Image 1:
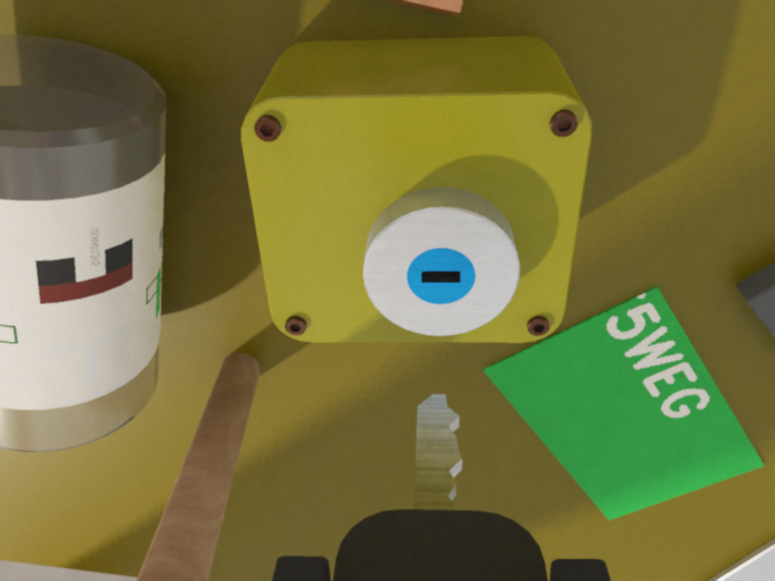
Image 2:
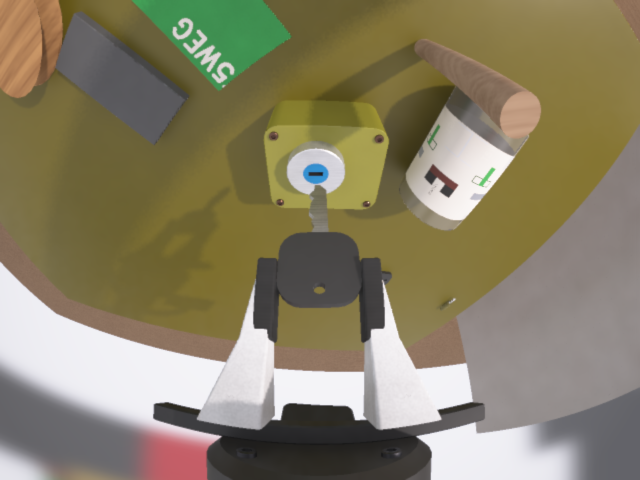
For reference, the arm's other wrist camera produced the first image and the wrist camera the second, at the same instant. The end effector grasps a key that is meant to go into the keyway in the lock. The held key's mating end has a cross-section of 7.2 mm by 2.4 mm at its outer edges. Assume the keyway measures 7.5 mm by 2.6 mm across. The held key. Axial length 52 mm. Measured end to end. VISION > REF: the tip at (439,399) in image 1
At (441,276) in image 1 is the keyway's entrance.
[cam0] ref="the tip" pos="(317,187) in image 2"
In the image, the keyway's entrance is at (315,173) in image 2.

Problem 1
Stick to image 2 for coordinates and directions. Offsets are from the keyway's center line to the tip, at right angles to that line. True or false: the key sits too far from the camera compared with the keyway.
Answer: False
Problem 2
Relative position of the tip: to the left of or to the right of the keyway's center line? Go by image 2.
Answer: Right
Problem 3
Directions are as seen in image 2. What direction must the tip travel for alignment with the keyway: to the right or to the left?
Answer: Left
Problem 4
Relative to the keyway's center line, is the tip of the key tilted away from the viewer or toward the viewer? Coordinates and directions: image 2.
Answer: Toward
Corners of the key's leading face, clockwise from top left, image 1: (432,394), (445,394), (445,404), (432,404)
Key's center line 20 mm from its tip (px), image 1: (439,489)
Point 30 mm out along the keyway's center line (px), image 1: (445,385)
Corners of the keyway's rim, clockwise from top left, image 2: (308,171), (323,172), (323,176), (308,175)
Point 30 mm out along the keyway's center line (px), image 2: (315,215)
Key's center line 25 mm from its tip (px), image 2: (318,234)
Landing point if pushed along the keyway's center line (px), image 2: (317,157)
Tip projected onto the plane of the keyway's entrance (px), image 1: (436,318)
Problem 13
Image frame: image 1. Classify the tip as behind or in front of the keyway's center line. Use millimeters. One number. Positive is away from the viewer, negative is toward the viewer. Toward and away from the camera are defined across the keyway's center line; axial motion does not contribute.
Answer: 10.2
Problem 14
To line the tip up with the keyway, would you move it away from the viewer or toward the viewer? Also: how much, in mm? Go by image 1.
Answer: 10.2 mm toward
